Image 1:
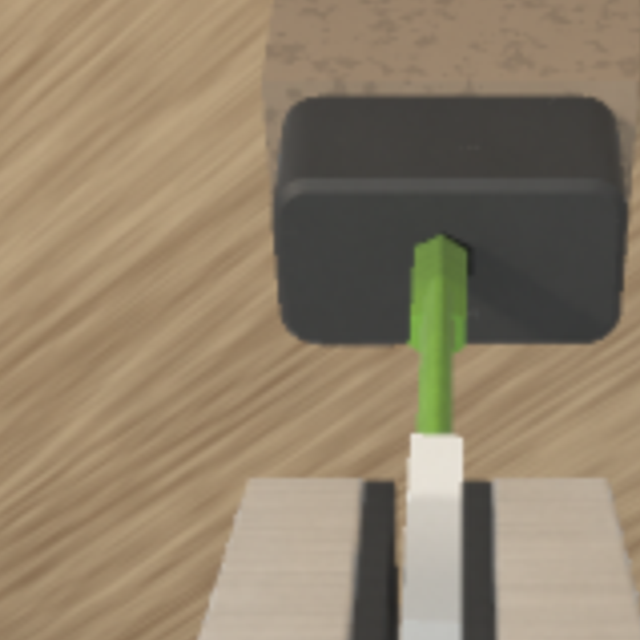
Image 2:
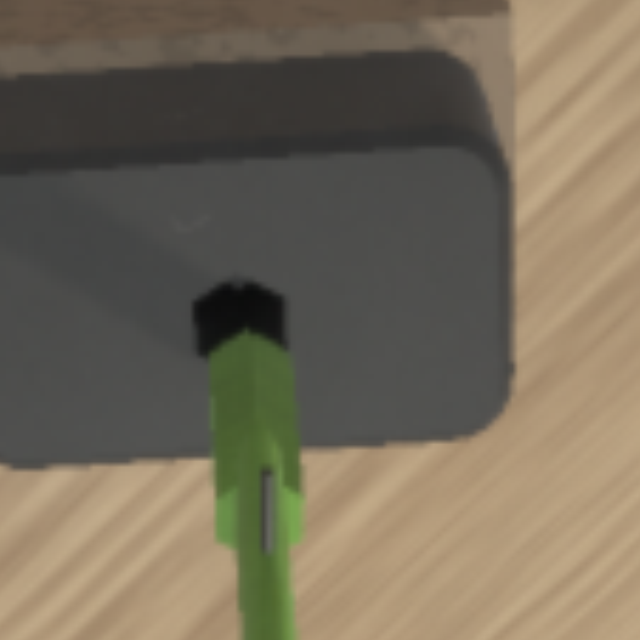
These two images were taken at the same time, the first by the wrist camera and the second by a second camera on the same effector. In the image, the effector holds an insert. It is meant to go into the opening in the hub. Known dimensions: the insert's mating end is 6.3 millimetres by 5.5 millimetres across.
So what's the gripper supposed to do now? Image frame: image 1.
Swing the insert's back end 9.3° away from the camera, pivoting on its leading end. Twist it 3.9° counterclockwise, as seen from its back end. Shift the insert 2 mm away from the camera. Then push it straight in.
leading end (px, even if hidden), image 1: (439, 250)
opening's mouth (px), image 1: (443, 260)
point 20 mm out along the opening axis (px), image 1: (442, 372)
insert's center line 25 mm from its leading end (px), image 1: (436, 357)
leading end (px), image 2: (248, 351)
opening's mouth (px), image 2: (240, 325)
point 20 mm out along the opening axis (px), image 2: (247, 446)
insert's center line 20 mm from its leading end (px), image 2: (260, 521)
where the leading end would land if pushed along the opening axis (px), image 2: (248, 349)
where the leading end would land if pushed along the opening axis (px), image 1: (439, 247)
